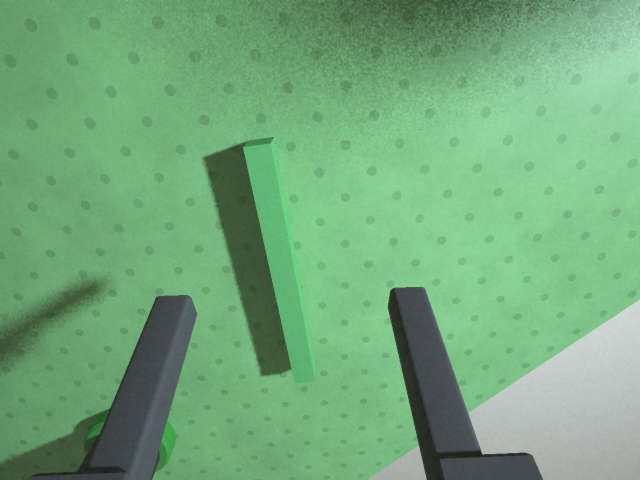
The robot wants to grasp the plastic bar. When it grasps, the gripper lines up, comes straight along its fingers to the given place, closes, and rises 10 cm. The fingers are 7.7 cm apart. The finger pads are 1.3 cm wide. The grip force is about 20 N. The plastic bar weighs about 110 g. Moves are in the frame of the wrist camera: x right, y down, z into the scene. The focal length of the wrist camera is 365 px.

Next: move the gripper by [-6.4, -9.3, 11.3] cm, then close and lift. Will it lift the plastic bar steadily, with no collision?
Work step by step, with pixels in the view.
Open fingertips: [159, 145] and [268, 141]
Their height above the table: 1.9 cm
Way in: a finger hits the plastic bar at [271, 156].
Answer: No
